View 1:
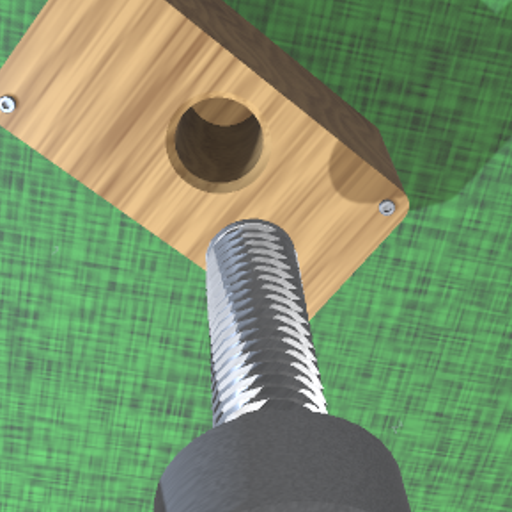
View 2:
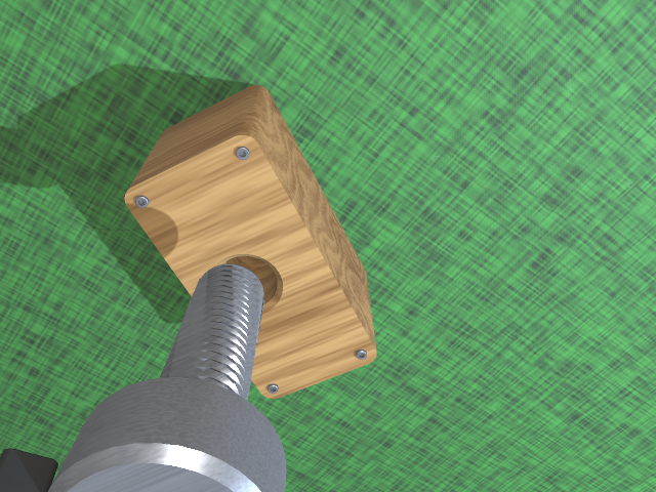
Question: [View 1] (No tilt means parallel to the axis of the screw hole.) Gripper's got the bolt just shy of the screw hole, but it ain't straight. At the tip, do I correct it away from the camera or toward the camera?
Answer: Away
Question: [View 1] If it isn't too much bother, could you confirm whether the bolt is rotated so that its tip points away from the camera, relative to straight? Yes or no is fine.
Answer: No
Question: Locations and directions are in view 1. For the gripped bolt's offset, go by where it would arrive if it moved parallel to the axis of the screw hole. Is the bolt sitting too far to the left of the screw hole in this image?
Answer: No
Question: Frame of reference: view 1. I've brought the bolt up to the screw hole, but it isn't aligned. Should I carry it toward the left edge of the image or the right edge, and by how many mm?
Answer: The left edge, 8 mm
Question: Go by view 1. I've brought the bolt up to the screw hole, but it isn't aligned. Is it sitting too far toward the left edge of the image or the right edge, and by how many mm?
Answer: The right edge, 8 mm
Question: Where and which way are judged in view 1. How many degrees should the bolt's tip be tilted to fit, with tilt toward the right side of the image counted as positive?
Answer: 3.9°
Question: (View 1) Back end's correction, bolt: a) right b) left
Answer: b
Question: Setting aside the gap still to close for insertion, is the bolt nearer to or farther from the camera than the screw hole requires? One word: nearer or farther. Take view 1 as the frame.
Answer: farther
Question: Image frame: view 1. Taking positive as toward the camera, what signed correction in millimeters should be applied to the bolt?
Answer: +15 mm
